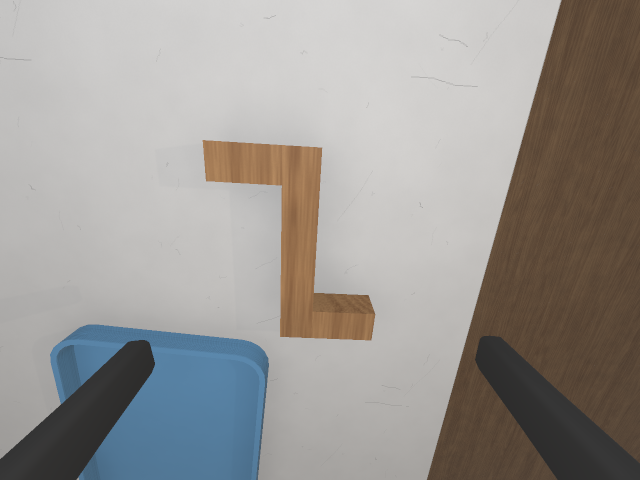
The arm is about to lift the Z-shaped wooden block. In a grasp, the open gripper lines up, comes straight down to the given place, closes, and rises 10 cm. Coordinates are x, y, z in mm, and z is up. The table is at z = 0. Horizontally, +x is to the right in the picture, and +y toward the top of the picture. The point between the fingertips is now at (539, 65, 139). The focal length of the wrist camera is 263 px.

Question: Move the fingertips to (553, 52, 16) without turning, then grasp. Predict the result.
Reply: It's held firmly, and lifts cleanly.
